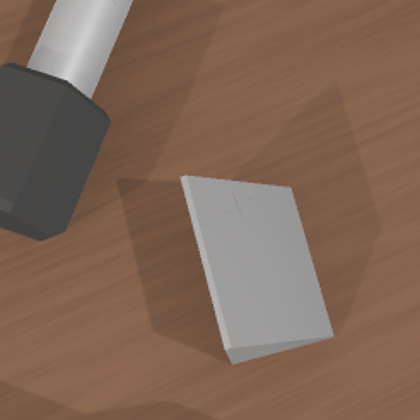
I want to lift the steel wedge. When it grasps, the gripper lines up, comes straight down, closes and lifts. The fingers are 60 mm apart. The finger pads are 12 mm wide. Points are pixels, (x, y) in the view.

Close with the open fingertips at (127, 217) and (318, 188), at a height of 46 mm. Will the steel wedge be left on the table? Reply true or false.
true
